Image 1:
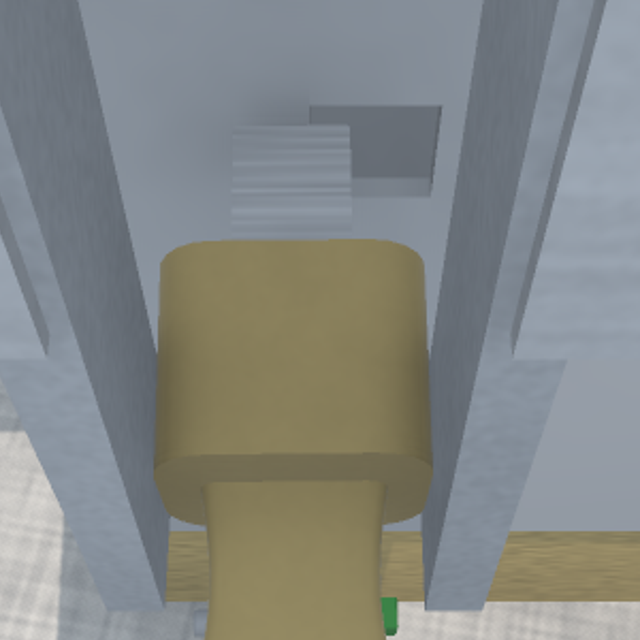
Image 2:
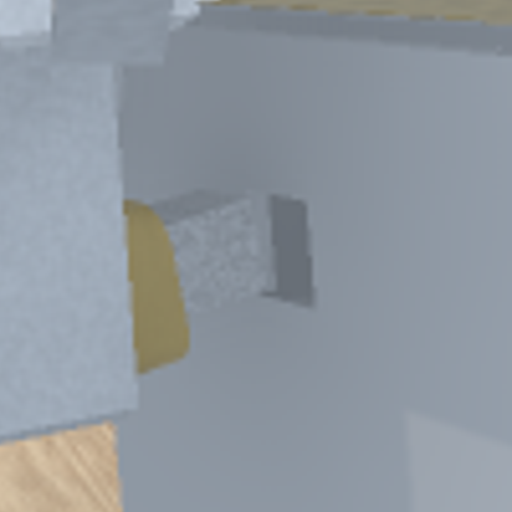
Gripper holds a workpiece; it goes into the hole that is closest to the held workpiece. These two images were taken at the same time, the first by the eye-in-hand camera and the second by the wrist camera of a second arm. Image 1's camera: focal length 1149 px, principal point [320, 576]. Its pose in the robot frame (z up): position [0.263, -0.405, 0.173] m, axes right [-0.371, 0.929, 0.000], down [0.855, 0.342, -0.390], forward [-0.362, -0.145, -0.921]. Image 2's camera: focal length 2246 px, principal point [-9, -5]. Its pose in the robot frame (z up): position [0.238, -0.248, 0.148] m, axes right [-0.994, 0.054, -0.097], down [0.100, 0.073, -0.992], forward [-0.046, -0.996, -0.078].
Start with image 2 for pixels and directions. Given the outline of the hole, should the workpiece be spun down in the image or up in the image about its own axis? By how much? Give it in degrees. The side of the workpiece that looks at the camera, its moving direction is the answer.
0°

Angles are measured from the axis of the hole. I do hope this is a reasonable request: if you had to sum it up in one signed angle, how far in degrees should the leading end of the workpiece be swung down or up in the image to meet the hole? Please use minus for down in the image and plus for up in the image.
-7°

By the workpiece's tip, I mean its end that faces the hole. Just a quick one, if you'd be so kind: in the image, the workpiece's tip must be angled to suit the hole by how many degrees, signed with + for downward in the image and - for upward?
+7°

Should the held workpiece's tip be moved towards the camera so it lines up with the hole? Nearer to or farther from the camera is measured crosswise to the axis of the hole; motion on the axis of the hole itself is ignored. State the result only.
yes

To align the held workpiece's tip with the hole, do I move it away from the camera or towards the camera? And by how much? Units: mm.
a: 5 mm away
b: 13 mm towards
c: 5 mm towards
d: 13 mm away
c

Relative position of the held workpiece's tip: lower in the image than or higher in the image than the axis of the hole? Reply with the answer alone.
higher

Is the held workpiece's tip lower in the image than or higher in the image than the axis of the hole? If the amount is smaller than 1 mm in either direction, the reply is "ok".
higher

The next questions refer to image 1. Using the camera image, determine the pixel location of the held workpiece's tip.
[292, 160]

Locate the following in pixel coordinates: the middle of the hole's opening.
[373, 153]

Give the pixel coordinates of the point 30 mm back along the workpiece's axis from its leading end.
[295, 589]

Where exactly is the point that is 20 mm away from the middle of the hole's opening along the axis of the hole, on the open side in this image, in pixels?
[379, 408]

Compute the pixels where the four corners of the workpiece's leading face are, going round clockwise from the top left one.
[232, 124], [349, 123], [347, 193], [240, 194]

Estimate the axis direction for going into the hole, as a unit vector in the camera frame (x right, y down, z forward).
[0.00, -0.92, 0.39]

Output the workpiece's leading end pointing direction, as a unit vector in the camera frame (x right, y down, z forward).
[-0.01, -0.96, 0.28]

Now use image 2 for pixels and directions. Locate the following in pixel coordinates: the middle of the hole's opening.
[281, 248]

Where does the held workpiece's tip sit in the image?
[235, 237]

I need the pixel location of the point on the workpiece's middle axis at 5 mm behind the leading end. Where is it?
[183, 254]

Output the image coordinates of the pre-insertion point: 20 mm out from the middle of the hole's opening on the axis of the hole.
[55, 293]

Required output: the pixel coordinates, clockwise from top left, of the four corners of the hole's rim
[248, 189], [306, 201], [315, 310], [257, 293]

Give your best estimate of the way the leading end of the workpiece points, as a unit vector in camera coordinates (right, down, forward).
[0.88, -0.24, 0.41]

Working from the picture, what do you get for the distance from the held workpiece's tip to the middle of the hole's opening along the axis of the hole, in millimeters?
1 mm

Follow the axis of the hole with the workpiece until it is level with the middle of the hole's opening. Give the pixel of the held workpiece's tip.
[244, 235]

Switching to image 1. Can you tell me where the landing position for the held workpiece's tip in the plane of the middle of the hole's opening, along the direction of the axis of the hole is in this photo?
[292, 150]
